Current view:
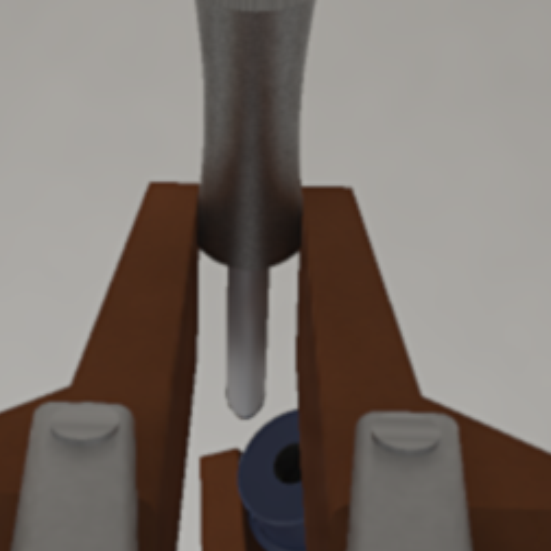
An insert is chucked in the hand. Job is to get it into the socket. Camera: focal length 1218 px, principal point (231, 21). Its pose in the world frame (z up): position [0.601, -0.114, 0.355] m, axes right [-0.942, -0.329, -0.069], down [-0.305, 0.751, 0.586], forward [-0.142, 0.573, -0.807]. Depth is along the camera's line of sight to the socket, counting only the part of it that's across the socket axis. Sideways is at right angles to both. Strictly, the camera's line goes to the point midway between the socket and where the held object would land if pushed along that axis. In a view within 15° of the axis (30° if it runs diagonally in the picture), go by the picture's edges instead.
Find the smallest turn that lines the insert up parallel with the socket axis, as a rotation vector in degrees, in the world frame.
[-7, -4, 24]

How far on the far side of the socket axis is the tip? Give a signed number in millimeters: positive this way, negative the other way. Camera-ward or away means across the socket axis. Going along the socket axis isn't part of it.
+0.7

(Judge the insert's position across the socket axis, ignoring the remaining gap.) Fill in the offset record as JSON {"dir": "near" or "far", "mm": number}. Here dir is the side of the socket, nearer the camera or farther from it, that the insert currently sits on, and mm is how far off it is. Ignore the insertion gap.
{"dir": "far", "mm": 0.7}

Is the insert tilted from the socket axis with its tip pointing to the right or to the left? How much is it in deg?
Left, 25°

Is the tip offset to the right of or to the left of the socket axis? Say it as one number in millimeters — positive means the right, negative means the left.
-1.0

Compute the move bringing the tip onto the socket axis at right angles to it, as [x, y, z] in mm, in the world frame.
[-0.9, -0.8, 0.1]

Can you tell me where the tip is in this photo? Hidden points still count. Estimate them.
(245, 411)

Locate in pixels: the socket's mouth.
(293, 463)

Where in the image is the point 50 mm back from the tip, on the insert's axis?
(253, 66)

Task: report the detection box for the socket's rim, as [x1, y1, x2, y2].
[274, 443, 313, 483]

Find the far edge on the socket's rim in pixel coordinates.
(283, 449)

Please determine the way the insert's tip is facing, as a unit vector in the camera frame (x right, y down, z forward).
[-0.01, 0.85, 0.53]

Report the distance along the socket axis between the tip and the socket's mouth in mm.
12.6 mm

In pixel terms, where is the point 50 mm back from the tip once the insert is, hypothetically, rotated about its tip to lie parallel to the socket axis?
(39, 138)
